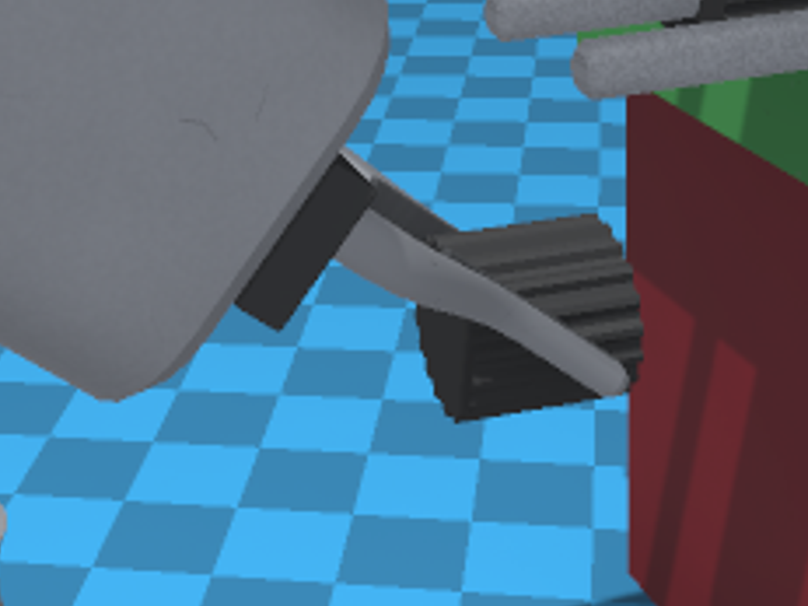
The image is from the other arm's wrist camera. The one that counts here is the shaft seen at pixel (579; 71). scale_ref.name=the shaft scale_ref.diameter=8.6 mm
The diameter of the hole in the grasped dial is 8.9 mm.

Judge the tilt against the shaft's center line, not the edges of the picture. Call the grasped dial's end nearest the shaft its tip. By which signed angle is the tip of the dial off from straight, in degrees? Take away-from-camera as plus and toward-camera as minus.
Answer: -2°

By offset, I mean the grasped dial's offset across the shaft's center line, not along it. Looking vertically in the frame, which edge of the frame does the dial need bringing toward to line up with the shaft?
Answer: The top edge

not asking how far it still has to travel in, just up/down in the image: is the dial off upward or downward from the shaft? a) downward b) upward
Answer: a

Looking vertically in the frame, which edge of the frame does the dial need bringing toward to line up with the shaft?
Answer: The top edge
